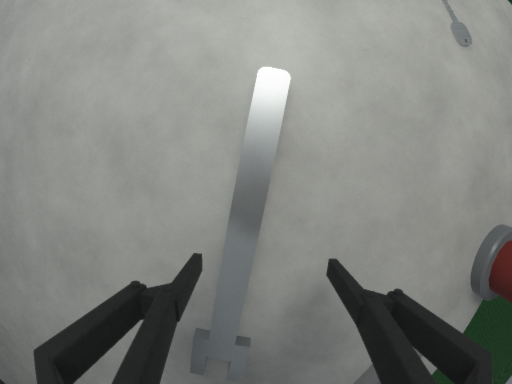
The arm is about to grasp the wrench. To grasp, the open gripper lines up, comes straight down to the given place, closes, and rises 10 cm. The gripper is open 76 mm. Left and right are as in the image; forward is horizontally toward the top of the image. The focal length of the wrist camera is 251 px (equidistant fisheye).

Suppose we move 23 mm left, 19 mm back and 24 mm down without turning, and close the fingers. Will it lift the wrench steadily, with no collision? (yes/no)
no

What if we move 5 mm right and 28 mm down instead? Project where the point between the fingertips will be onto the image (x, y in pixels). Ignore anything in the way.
(271, 249)

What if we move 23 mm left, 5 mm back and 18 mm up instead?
(224, 287)

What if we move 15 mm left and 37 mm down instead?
(242, 245)

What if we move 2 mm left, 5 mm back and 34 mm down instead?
(260, 252)

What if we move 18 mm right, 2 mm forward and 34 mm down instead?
(288, 243)
